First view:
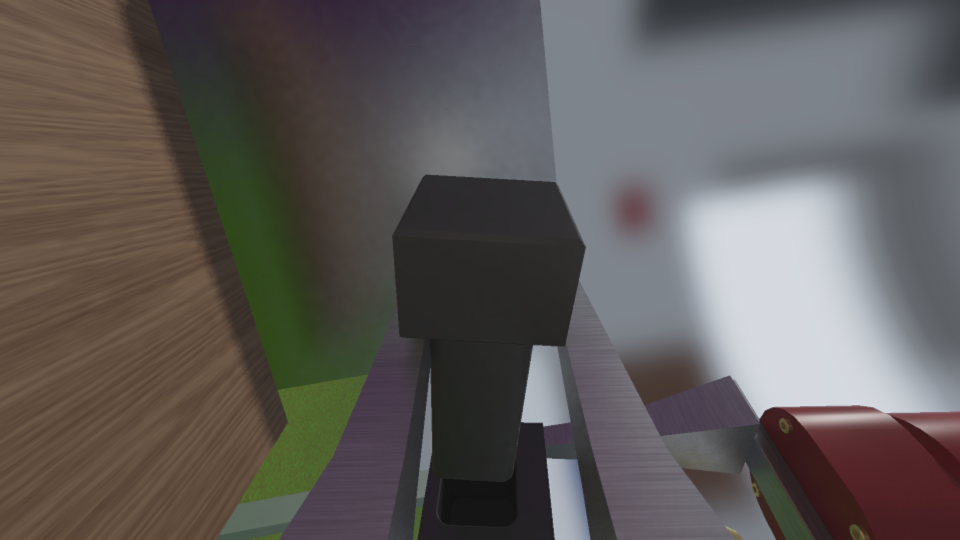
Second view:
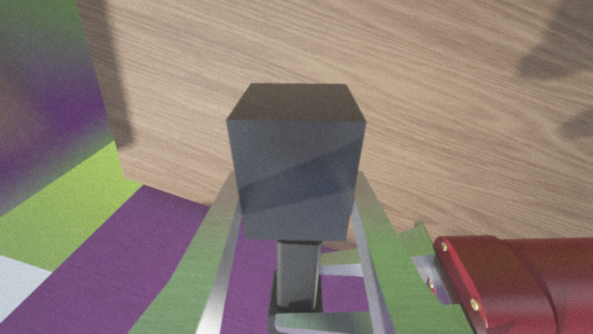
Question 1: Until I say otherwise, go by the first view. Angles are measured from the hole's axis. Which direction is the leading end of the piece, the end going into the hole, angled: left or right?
left
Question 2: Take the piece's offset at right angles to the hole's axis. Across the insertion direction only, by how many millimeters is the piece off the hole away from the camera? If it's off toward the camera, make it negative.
+2 mm
